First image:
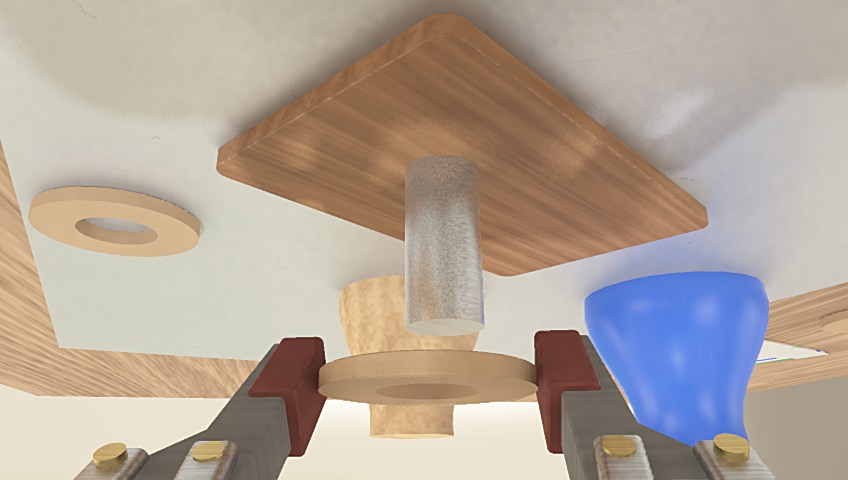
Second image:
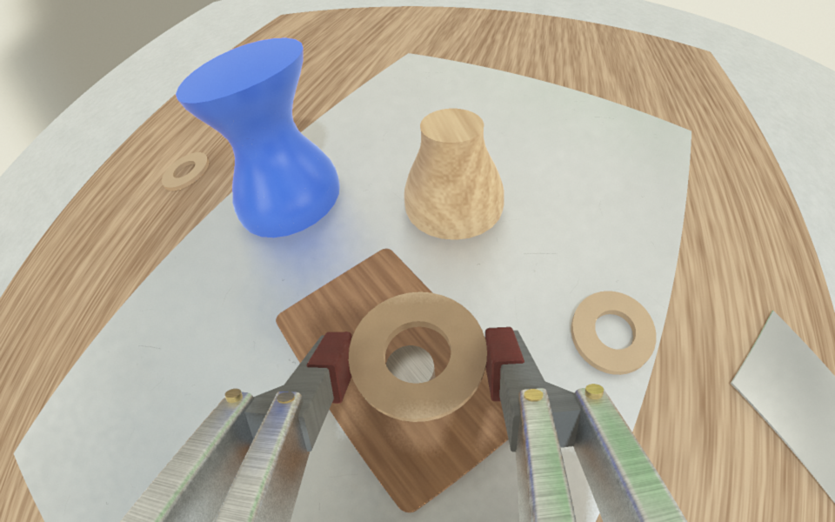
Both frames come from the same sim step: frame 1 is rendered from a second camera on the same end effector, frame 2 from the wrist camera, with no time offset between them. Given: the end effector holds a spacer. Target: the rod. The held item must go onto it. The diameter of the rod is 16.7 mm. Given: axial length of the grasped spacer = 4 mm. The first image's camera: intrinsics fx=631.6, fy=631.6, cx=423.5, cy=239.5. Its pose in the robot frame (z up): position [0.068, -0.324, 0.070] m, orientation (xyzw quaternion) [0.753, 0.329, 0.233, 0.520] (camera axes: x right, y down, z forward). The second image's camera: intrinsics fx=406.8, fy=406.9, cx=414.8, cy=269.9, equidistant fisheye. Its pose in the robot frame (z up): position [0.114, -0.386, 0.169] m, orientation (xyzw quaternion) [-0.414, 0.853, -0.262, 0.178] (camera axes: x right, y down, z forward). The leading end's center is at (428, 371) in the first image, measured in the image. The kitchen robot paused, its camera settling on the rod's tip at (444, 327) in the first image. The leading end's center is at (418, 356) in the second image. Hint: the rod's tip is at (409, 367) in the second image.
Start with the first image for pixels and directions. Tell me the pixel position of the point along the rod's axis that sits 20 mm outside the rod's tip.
(446, 427)
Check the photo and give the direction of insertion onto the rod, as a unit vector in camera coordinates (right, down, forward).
[-0.01, -0.94, 0.35]
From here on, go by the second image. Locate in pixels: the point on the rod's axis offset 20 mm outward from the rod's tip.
(403, 341)
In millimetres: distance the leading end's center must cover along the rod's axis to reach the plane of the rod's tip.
9 mm
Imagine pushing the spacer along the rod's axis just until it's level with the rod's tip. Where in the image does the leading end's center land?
(420, 367)
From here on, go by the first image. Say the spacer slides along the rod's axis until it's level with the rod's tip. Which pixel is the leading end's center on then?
(427, 328)
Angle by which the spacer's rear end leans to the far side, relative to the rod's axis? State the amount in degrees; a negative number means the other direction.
-1
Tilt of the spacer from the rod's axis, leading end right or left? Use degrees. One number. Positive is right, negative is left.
0
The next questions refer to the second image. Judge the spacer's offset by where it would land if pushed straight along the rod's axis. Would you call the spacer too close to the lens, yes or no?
Yes
